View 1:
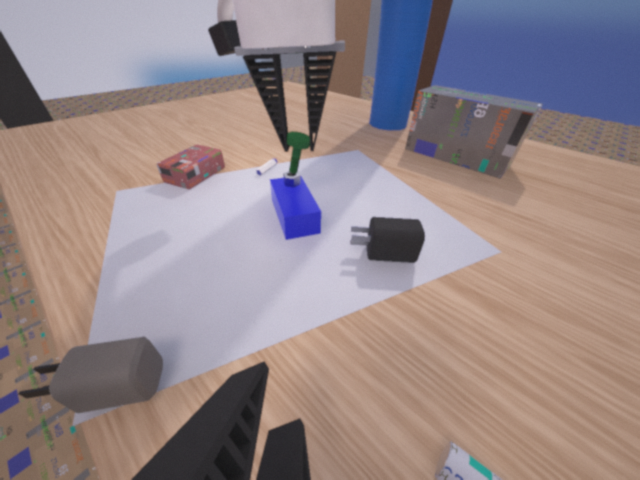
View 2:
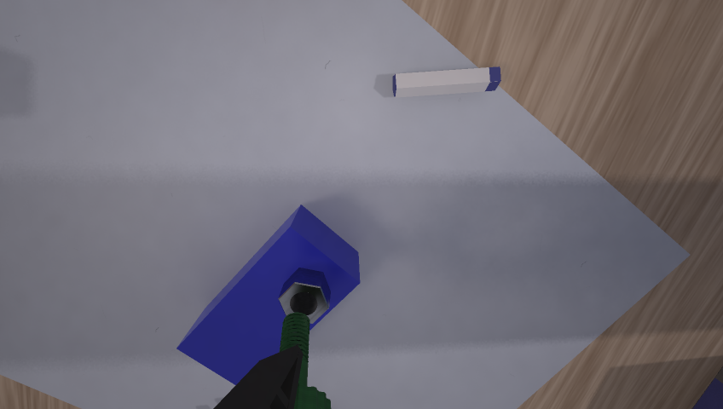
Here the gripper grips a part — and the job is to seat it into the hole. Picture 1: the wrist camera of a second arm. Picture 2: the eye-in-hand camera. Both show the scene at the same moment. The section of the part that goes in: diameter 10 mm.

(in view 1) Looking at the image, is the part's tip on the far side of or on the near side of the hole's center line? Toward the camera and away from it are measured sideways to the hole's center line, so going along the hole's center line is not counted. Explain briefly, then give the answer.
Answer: View 1: tip at (293, 171), hole at (291, 174)
View 2: tip at (296, 321), hole at (303, 304)
Let g be the gap along the axis, d the offset away from view 1's camera, and s the offset to the right in view 1
s ≈ 1.9 mm
In view 1 it looks 2.9 mm out along the axis: 0.89 g + 0.45 d = 2.9
In view 2 it looks 6.4 mm out along the axis: 0.59 g - 0.6 d + 0.53 s = 6.4
Solving: g = 5.2 mm, d = -3.9 mm
=> near side
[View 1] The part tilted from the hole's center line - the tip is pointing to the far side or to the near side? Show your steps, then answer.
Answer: If it were straight, the part would be seen about 64° from end-on
It's seen about 62° from end-on
Its rear end leans 64 - 62 = 2° to the near side, so its tip points to the far side
=> far side
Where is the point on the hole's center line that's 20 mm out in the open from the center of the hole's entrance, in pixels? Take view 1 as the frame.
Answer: (290, 157)
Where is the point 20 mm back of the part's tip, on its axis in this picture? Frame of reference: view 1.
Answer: (296, 154)
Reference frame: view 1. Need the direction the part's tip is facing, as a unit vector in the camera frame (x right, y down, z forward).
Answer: [-0.23, 0.73, 0.65]
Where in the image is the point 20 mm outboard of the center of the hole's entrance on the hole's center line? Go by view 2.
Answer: (294, 341)
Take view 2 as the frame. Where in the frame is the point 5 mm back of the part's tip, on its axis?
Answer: (295, 332)
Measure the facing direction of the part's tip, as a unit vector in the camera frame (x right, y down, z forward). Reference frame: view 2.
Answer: [-0.11, -0.48, 0.87]
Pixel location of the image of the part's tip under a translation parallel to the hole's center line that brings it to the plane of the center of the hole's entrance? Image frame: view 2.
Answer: (298, 312)
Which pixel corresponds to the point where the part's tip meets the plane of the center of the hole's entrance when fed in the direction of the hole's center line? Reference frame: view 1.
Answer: (293, 175)
